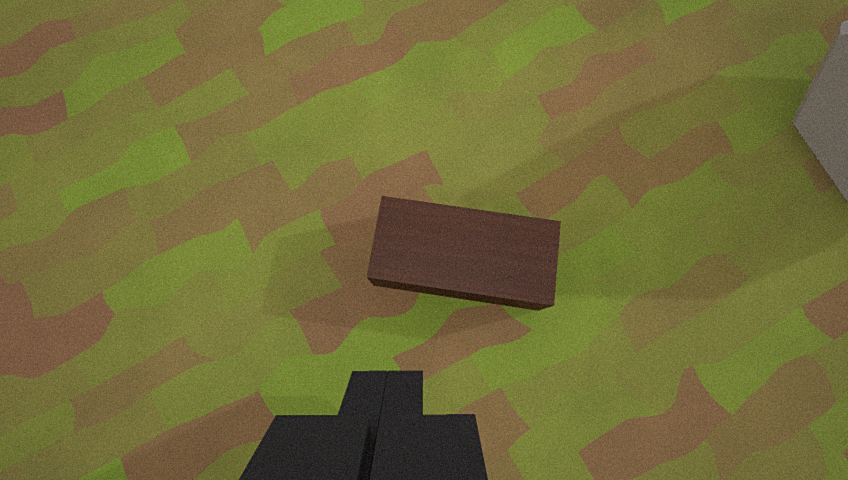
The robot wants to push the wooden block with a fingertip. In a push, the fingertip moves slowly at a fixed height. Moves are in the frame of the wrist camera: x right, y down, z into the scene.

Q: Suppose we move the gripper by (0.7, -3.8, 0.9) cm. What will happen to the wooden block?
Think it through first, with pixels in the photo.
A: The push goes from (388, 395) to (414, 259).
In the photo, it goes mostly up.
The center of mass is at (462, 255).
The push's line passes left of the center of mass.
Pushing up, left of the center of mass, turns it clockwise.
Answer: It slides, and turns clockwise by about 25° (seen from above).
